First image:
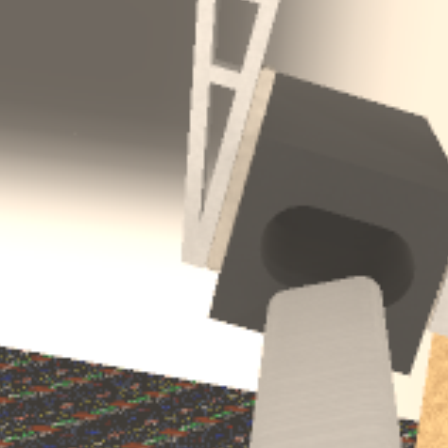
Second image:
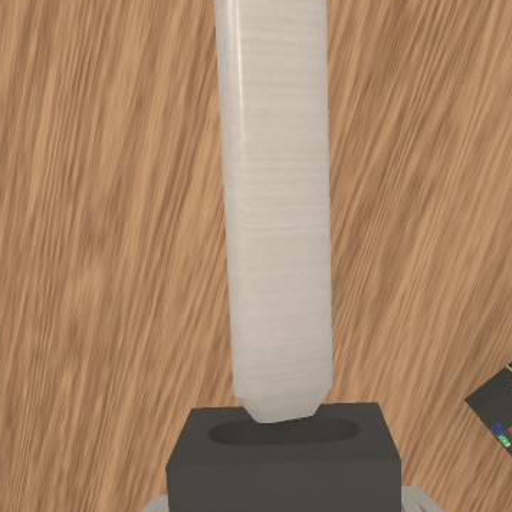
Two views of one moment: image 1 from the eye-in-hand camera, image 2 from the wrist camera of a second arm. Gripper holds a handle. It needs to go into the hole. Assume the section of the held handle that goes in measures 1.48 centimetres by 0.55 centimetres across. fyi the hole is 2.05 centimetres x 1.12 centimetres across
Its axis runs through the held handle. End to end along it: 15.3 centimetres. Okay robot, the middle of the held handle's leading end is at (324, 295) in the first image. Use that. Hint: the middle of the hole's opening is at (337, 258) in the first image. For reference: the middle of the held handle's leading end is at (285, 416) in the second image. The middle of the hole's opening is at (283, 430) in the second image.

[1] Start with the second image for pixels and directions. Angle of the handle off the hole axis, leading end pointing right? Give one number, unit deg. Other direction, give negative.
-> -0.3
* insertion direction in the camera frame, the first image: [0.00, -0.30, 0.95]
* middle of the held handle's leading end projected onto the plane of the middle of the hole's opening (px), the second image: (285, 419)
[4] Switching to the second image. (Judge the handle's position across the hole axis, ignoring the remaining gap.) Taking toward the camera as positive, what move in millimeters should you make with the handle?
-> 5.2 mm
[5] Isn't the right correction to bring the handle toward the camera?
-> Yes
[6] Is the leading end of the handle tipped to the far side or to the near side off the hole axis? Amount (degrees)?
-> near side, 1.2 degrees
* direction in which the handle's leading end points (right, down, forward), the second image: [0.03, 0.97, 0.25]
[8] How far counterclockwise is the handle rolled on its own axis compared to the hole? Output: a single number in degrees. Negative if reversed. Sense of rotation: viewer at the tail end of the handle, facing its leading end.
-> +28.5
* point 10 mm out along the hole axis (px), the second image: (280, 357)
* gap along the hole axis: 0.4 mm
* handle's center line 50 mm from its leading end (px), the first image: (324, 428)
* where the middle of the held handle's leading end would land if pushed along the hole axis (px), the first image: (324, 294)
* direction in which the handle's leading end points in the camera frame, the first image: [0.01, -0.32, 0.95]
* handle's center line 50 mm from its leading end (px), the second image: (272, 27)
